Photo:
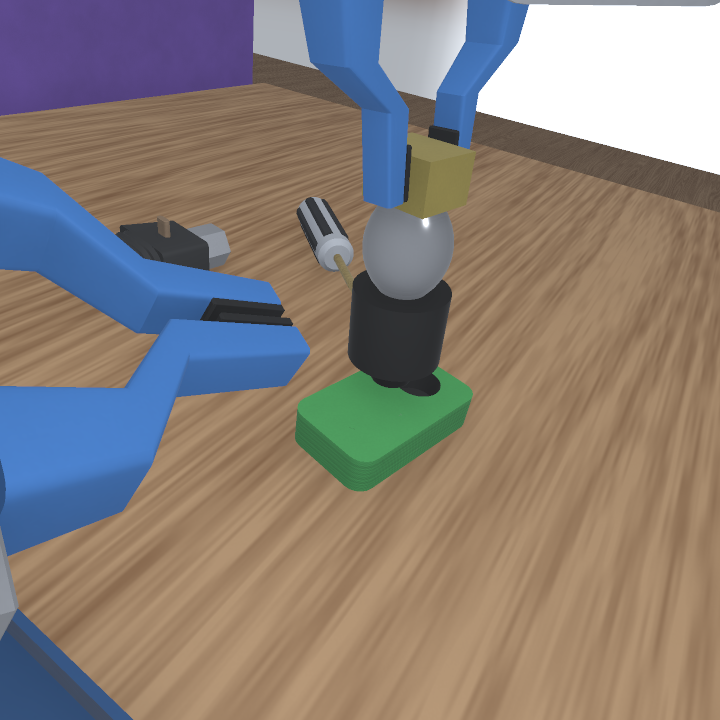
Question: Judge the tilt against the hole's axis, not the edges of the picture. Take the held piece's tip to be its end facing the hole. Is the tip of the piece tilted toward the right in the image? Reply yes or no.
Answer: yes
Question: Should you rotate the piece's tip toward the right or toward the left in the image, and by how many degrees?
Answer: Toward the left, 4°
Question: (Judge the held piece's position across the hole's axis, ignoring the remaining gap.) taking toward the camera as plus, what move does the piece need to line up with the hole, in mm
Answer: -3.3 mm
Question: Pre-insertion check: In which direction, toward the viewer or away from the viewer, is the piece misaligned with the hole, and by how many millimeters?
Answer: Toward the viewer, 3.3 mm
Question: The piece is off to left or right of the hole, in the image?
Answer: Left
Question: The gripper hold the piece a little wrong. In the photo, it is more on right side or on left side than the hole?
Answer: Left side
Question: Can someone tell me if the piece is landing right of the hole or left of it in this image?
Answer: It's landing left of it.
